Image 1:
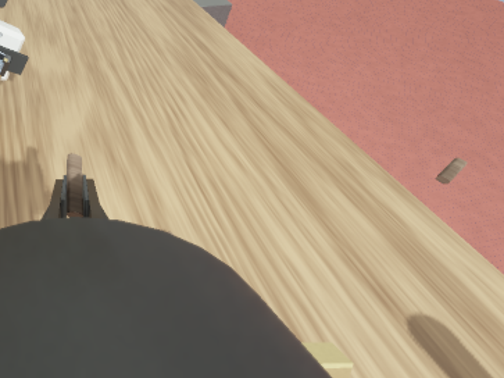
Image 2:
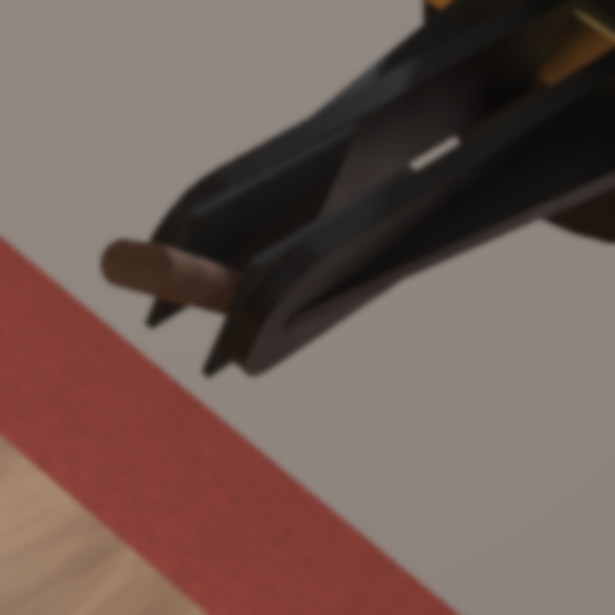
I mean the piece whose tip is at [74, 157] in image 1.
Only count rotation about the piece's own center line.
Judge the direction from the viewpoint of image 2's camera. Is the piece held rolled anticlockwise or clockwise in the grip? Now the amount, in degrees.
28.9° anticlockwise

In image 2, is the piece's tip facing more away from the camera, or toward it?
toward

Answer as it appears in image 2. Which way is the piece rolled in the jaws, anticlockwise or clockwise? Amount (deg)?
28.9° anticlockwise

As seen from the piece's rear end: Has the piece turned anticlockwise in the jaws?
no
